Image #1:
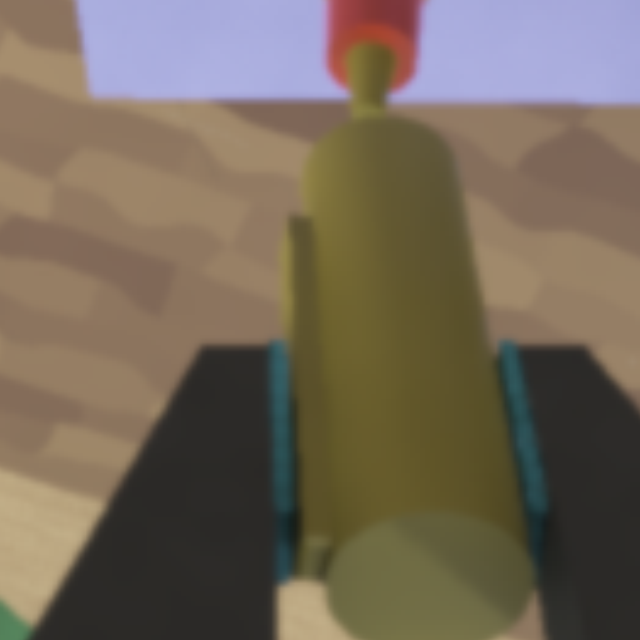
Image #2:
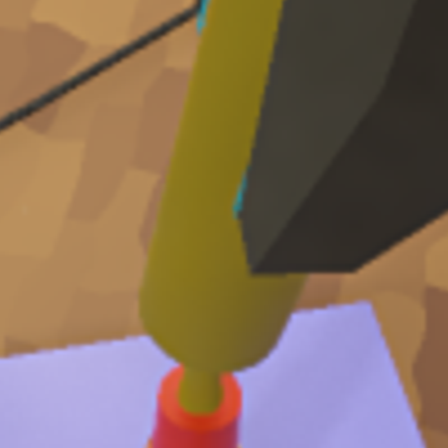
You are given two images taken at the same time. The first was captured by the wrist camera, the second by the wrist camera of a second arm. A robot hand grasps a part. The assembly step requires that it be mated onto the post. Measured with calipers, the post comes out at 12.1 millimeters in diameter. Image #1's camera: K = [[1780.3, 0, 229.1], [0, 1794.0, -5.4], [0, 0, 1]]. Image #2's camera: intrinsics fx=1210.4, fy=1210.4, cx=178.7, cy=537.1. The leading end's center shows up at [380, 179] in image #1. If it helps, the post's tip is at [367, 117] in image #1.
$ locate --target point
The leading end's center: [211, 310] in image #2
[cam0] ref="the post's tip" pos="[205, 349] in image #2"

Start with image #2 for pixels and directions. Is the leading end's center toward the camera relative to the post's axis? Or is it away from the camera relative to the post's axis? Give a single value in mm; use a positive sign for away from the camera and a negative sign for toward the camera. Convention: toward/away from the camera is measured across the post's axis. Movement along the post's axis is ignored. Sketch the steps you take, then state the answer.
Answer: Image #2: leading end at [211, 310], post at [205, 349]
Image #1: leading end at [380, 179], post at [367, 117]
Let g be the gap along the axis, d the offset away from image #2's camera, and s the offset to the right in image #2
s ≈ 0.3 mm
In image #2 it looks 4.5 mm out along the axis: 0.6 g + 0.8 d = 4.5
In image #1 it looks 6.5 mm out along the axis: 0.65 g - 0.19 d - 0.73 s = 6.5
Solving: g = 9.8 mm, d = -1.7 mm
=> -1.7

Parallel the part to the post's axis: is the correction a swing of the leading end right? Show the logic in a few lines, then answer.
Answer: Leading end at [211, 310]
10 mm back along its center line: [229, 257]
If it were straight, that would be at [218, 250]
The difference has a component of 12.3 px right
At about 9.47 px/mm, that's 12.3 / 9.47 = 1.3 mm
Its back end leans asin(1.3 / 10) = 7° that way, so its leading end points left
=> yes

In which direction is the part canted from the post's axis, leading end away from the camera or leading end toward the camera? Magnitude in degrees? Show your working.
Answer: Leading end at [211, 310]
10 mm back along its center line: [229, 257]
If it were straight, that would be at [218, 250]
The difference has a component of 5.3 px toward the camera
At about 7.3 px/mm, that's 5.3 / 7.3 = 0.7 mm
Its back end leans asin(0.7 / 10) = 4° that way, so its leading end points away from the camera
=> away, 4°
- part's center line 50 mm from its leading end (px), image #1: [424, 546]
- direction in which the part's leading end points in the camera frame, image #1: [0.00, -0.51, 0.86]
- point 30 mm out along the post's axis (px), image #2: [224, 166]
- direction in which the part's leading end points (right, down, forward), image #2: [-0.17, 0.39, 0.91]
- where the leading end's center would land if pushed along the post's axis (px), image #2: [206, 361]
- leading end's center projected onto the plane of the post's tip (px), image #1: [383, 119]

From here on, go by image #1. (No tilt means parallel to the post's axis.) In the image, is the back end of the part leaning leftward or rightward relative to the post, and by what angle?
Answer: Rightward, 6°

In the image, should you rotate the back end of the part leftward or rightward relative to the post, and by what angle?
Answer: Leftward, 6°

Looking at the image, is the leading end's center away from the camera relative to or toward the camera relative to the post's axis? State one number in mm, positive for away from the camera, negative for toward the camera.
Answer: 0.2
